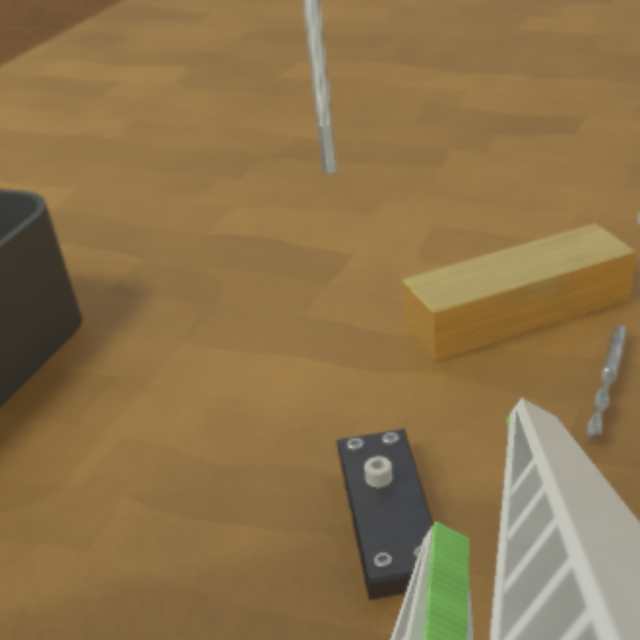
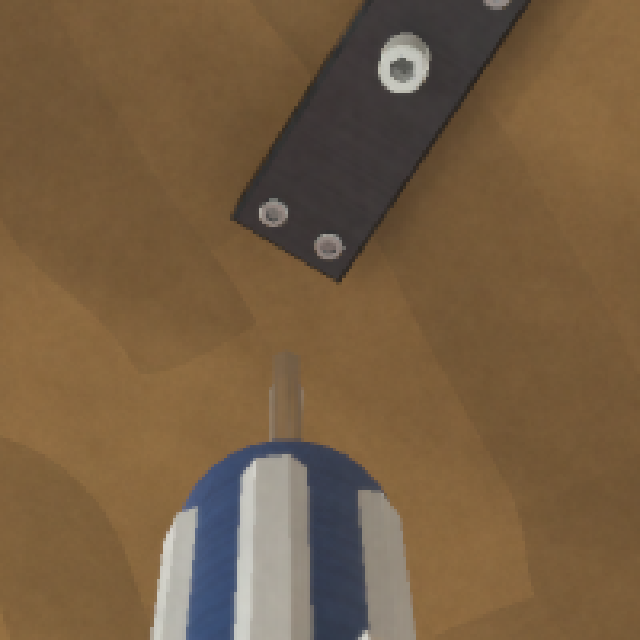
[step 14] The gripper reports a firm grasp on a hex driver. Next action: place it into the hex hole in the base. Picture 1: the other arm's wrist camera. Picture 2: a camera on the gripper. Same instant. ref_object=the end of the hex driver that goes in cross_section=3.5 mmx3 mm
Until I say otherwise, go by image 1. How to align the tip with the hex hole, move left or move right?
Right
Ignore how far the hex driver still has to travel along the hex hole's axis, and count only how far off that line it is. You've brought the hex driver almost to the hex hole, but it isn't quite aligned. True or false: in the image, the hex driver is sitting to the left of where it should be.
True
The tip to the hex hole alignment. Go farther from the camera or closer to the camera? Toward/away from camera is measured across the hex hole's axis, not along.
Farther
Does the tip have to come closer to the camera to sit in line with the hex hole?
No
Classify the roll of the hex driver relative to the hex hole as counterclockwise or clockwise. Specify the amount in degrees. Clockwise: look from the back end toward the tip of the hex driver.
Hard to tell from this view: somewhere between 22.0° clockwise and 10.0° counterclockwise. I'd look again from closer, or from another side.
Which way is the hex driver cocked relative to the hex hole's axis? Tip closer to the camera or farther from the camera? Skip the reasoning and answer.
Closer
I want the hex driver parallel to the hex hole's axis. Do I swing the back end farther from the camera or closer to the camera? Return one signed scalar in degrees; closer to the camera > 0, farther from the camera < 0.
12.2
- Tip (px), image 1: [330, 172]
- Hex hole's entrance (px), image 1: [377, 464]
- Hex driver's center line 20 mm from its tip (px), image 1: [319, 73]
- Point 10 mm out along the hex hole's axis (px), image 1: [374, 436]
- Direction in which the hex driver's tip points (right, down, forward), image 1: [0.07, 0.88, 0.46]
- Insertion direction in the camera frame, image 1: [0.04, 0.77, 0.64]
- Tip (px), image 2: [286, 362]
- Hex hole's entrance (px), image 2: [402, 70]
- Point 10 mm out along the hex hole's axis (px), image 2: [397, 95]
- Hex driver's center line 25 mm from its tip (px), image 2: [286, 435]
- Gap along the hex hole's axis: 88 mm
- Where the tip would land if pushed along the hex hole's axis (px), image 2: [358, 86]
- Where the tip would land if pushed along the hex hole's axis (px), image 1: [365, 480]
